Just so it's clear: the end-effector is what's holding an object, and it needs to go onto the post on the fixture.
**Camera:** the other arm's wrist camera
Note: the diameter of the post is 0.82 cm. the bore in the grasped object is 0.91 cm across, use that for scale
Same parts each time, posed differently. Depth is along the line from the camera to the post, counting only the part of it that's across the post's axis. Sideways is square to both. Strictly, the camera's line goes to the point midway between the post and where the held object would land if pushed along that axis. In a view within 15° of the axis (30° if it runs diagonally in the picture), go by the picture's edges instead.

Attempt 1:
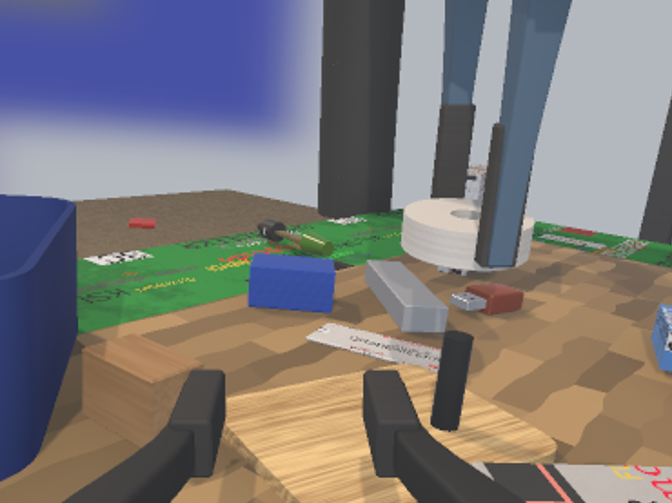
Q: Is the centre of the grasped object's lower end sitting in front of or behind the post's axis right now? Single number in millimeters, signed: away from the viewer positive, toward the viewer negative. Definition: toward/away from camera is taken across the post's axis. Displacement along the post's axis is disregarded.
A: 3.2

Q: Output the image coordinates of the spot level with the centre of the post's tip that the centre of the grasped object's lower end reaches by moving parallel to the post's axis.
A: [450, 330]

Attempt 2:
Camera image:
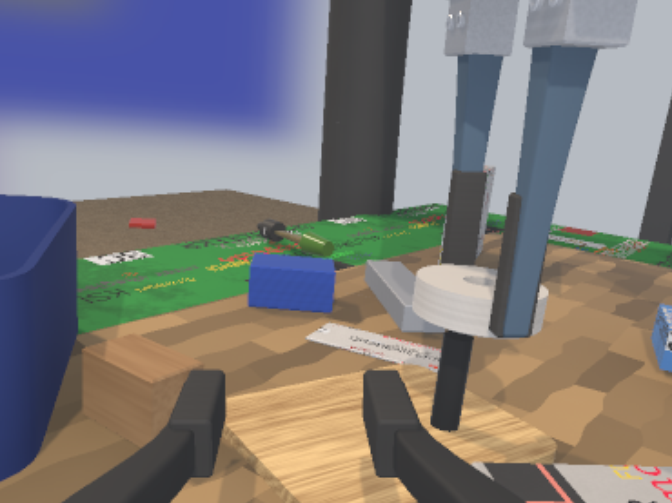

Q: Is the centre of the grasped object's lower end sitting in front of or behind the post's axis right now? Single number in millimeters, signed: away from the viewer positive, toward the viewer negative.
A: -2.6

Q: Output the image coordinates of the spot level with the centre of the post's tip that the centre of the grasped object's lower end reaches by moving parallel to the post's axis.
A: [470, 341]

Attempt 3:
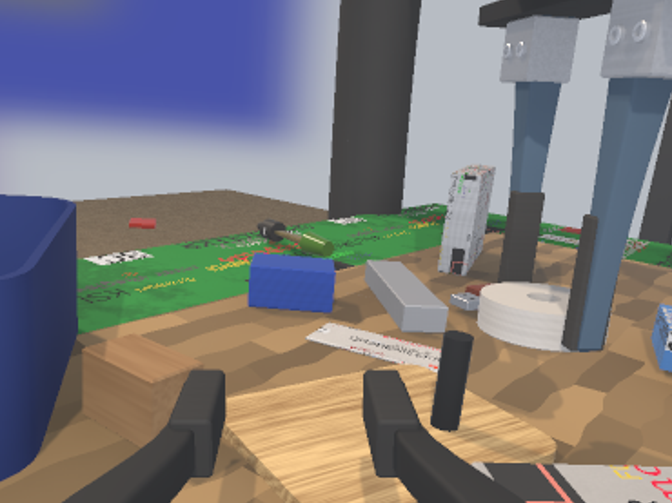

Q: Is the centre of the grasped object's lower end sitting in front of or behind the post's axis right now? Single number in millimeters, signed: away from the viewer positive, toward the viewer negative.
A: 9.8

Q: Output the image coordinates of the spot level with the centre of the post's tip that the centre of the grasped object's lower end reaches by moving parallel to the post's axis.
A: [537, 339]

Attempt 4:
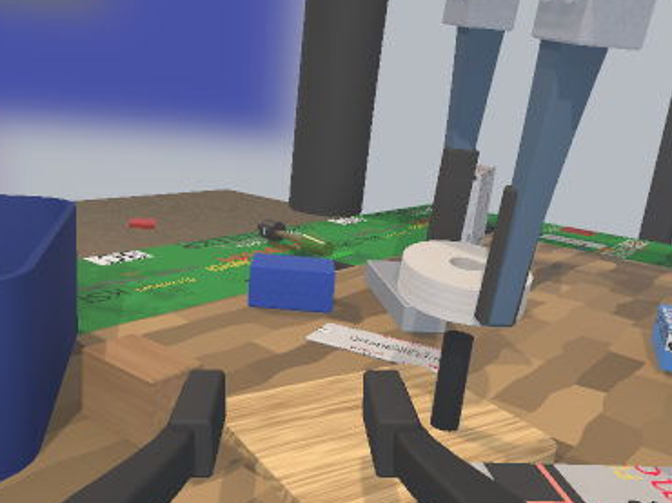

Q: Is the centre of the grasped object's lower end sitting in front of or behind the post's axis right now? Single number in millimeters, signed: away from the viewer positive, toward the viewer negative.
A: -0.9

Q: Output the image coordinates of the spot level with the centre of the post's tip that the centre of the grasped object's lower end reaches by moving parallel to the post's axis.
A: [453, 335]

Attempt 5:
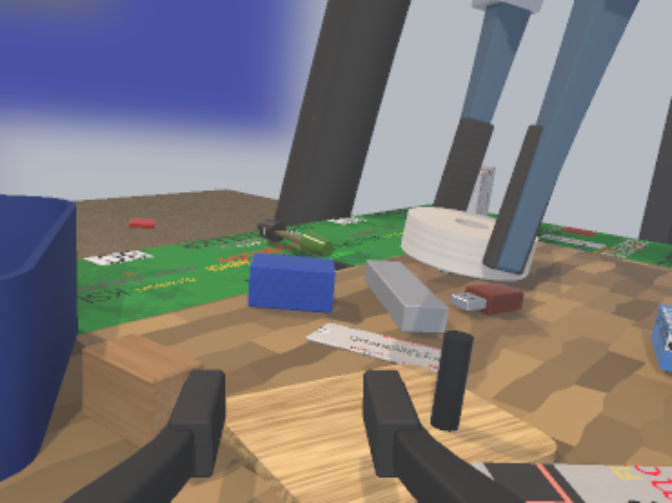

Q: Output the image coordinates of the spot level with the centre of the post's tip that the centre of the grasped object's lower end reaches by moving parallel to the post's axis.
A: [450, 334]

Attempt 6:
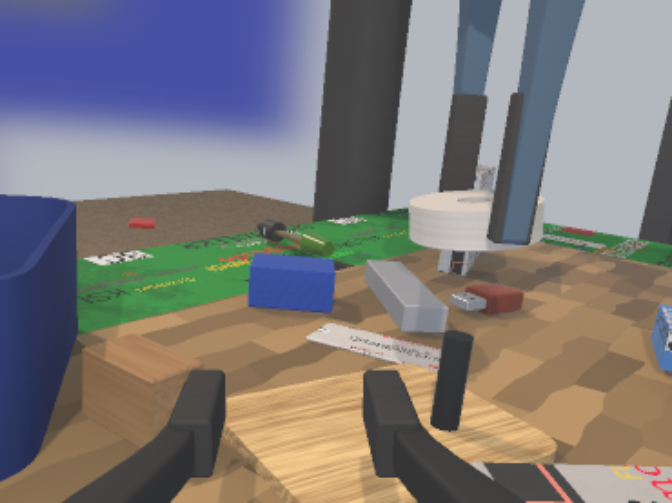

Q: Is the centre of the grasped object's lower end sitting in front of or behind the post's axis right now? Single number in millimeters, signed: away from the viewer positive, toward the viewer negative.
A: -0.1

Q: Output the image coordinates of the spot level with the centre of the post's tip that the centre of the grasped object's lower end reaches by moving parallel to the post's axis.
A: [458, 335]

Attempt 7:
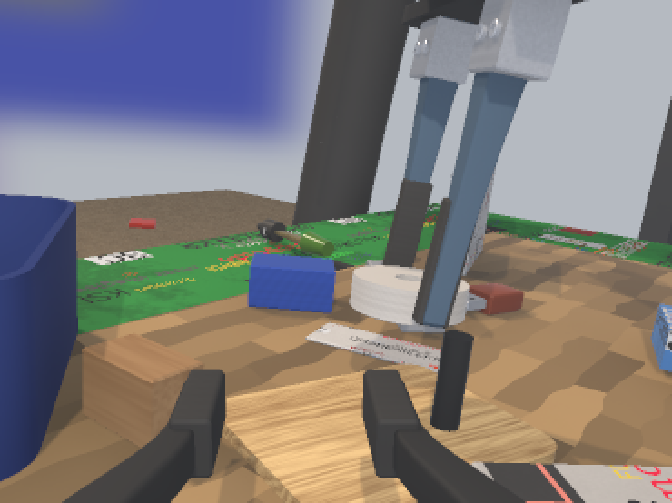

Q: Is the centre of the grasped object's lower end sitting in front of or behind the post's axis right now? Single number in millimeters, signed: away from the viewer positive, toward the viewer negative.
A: 10.4

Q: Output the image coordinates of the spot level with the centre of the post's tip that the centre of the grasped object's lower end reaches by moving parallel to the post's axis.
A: [405, 315]
